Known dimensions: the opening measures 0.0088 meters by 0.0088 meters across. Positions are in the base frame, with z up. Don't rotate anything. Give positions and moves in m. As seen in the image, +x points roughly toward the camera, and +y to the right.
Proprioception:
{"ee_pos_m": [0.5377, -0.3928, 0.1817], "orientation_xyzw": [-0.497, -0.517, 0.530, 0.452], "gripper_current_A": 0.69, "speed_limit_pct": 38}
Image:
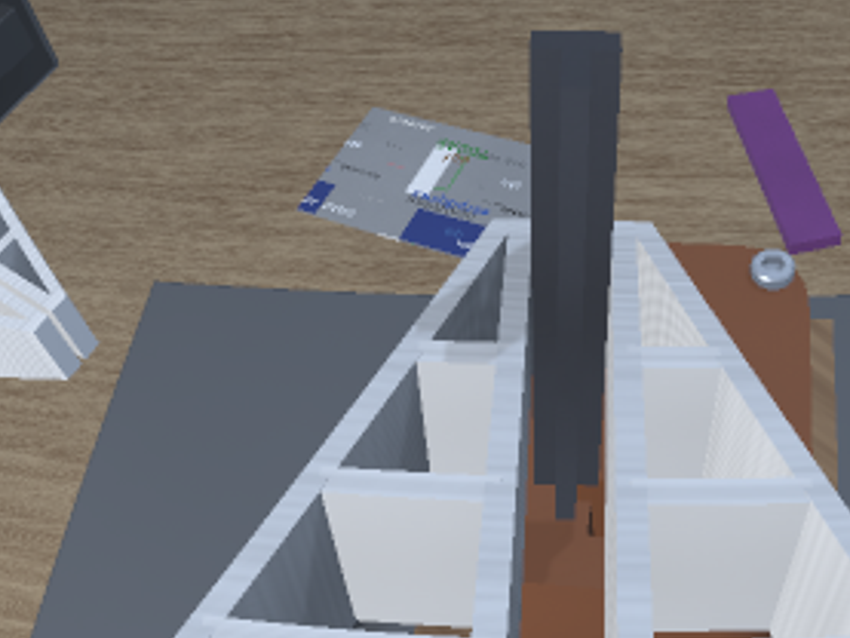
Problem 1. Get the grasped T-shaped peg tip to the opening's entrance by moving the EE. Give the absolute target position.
[0.5349, -0.3886, 0.1736]

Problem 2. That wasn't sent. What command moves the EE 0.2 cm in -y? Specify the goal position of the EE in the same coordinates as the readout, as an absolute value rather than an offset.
[0.5377, -0.3948, 0.1817]
